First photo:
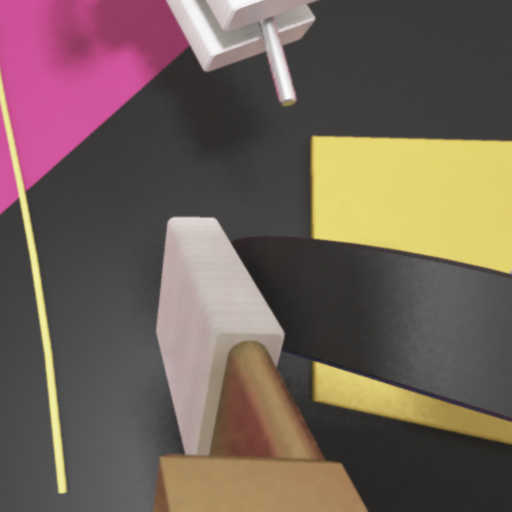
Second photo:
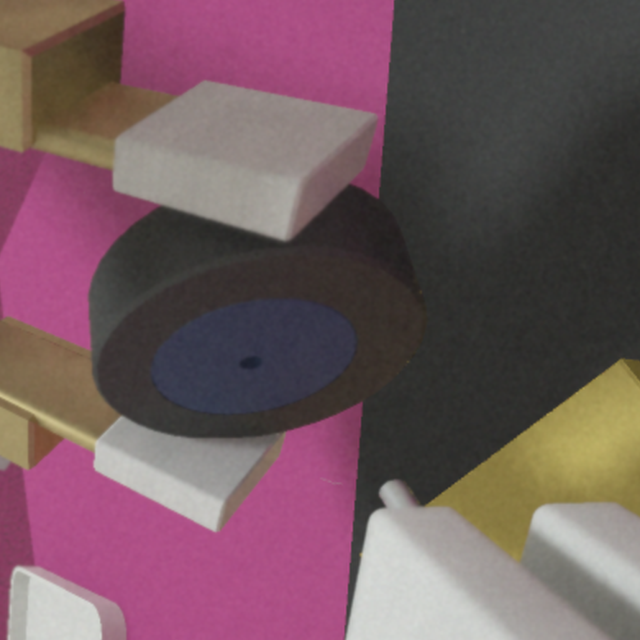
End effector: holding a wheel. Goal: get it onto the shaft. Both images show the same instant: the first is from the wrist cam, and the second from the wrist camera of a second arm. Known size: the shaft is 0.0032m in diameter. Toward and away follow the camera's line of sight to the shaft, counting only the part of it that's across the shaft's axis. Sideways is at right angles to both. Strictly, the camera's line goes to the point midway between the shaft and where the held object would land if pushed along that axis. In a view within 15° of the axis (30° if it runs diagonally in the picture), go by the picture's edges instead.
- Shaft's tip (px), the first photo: (288, 103)
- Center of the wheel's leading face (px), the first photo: (386, 282)
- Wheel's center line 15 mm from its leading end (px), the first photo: (374, 377)
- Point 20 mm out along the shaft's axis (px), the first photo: (314, 199)
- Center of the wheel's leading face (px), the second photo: (250, 362)
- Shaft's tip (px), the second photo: (392, 488)
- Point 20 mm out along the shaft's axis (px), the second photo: (330, 393)
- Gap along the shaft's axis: 36.1 mm
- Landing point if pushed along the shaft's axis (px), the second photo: (334, 518)
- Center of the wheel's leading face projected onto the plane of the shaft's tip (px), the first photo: (327, 87)

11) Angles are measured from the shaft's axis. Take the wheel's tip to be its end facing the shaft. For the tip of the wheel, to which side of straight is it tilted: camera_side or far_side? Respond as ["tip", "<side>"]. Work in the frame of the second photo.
["tip", "far_side"]

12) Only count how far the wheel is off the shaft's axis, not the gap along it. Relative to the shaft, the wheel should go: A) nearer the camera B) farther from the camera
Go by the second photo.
A

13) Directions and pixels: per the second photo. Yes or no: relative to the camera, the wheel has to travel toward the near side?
Yes

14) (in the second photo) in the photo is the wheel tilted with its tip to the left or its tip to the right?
left

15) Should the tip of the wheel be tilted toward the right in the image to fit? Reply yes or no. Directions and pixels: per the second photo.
yes

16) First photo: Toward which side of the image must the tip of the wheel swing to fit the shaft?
Left

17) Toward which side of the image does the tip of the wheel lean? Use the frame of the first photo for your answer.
Right
